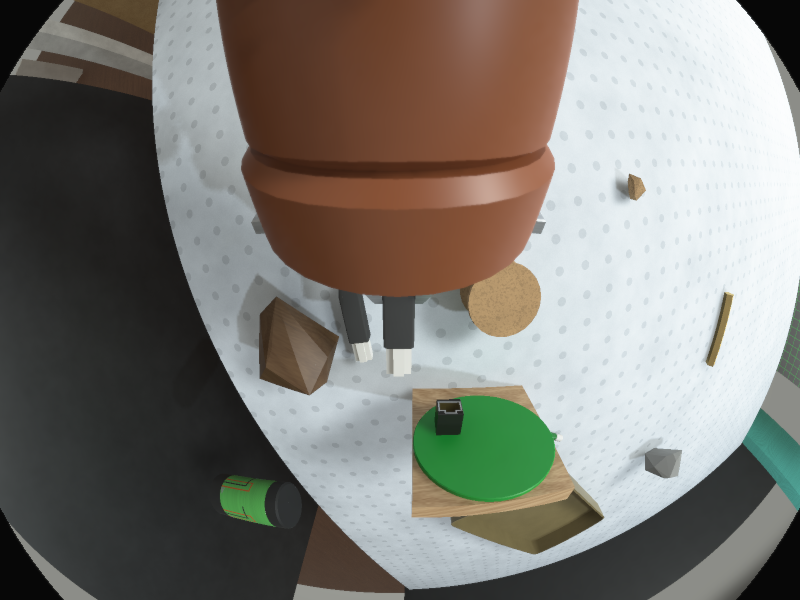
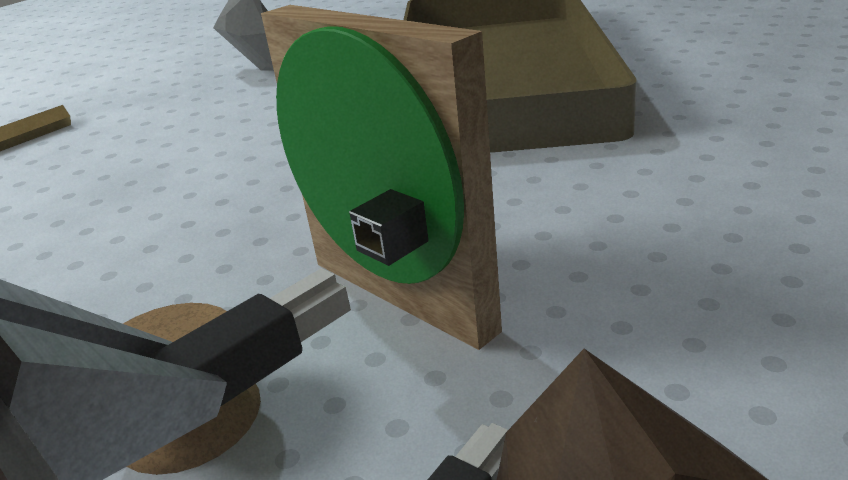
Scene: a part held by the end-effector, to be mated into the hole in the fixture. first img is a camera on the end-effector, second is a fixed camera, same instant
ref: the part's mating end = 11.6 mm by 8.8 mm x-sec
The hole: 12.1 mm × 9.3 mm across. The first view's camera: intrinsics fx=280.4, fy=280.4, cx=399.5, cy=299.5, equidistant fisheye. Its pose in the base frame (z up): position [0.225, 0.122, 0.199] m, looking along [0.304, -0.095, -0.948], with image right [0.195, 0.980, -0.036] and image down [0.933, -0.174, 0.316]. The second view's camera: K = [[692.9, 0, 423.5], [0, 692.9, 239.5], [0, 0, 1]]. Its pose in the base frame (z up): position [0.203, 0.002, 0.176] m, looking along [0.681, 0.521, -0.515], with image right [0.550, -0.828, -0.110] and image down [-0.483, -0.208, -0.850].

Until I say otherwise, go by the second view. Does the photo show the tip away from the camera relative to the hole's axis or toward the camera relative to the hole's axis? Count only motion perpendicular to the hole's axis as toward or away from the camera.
toward
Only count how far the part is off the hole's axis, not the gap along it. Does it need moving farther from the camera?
Yes.
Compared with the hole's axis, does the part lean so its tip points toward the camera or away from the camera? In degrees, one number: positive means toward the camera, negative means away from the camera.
0
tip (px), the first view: (398, 370)
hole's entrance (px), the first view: (449, 406)
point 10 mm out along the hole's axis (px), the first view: (451, 393)
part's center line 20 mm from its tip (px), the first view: (398, 333)
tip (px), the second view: (333, 290)
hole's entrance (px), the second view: (368, 238)
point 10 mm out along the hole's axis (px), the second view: (342, 253)
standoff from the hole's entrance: 33.9 mm
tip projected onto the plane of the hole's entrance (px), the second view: (433, 229)
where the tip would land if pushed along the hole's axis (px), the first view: (399, 421)
